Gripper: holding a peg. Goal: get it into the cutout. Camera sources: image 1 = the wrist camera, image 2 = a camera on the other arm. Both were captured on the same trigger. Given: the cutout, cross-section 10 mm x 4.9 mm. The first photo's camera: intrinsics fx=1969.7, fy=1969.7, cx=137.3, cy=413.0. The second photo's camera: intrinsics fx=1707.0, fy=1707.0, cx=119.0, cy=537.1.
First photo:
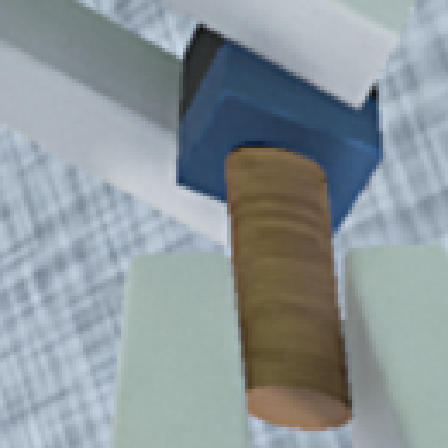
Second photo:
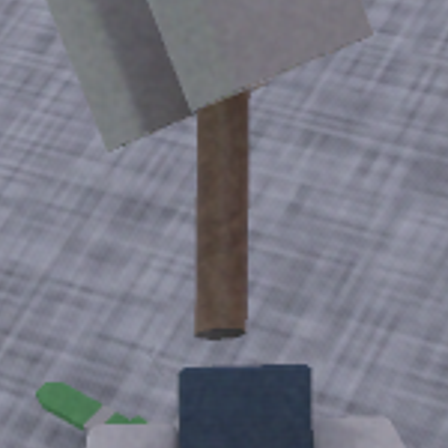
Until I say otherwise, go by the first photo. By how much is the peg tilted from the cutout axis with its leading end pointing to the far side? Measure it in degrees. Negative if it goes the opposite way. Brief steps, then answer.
If it were straight, the peg would be seen about 34° from end-on
It's seen about 38° from end-on
Its rear end leans 38 - 34 = 4° to the far side, so its leading end points to the near side
Answer: -4
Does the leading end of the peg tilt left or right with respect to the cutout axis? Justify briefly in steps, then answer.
Leading end at (275, 169)
30 mm back along its center line: (294, 396)
If it were straight, that would be at (277, 378)
The difference has a component of 17.3 px right
At about 12.37 px/mm, that's 17.3 / 12.37 = 1.4 mm
Its rear end leans asin(1.4 / 30) = 3° that way, so its leading end points left
Answer: left
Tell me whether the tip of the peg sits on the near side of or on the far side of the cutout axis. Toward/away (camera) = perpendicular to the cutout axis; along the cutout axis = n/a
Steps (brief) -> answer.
The first photo: leading end at (275, 169), cutout at (278, 170)
The second photo: leading end at (220, 334), cutout at (241, 367)
Let g be the gap along the axis, d the offset away from the first photo's camera, and s the offset to the right in the first photo
s ≈ -0.3 mm
In the first photo it looks -0.1 mm out along the axis: 0.56 g + 0.83 d = -0.1
In the second photo it looks 3.1 mm out along the axis: 1.0 g - 0.01 d - 0.02 s = 3.1
Solving: g = 3.1 mm, d = -2.2 mm
Answer: near side
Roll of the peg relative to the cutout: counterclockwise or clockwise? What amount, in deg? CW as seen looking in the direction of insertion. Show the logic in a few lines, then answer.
Across its leading end, its midline runs from (227, 159) to (324, 179)
Matched to the cutout, that would run from (229, 153) to (321, 185)
So it's rolled about 8° counterclockwise
Answer: counterclockwise, 8 degrees
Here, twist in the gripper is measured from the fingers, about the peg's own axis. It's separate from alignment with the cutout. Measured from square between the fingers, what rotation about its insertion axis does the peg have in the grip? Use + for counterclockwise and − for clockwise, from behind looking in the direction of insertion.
-17°
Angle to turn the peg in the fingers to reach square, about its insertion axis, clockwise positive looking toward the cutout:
-17°
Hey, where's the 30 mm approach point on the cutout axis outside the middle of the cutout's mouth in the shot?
(280, 374)
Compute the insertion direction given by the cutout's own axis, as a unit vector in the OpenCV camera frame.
[0.05, -0.66, 0.75]
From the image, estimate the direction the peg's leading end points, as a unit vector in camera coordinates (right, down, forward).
[0.00, -0.71, 0.71]
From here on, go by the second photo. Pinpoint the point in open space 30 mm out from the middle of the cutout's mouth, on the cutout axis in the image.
(233, 39)
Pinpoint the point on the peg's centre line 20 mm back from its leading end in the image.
(223, 117)
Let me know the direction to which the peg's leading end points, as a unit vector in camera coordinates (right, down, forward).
[-0.01, 1.00, 0.00]
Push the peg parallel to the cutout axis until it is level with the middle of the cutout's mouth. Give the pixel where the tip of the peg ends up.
(221, 368)
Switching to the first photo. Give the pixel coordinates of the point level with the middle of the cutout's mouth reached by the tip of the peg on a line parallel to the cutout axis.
(275, 150)
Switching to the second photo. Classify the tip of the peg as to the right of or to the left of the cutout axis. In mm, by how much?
left, 1.8 mm
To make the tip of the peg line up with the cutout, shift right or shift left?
right
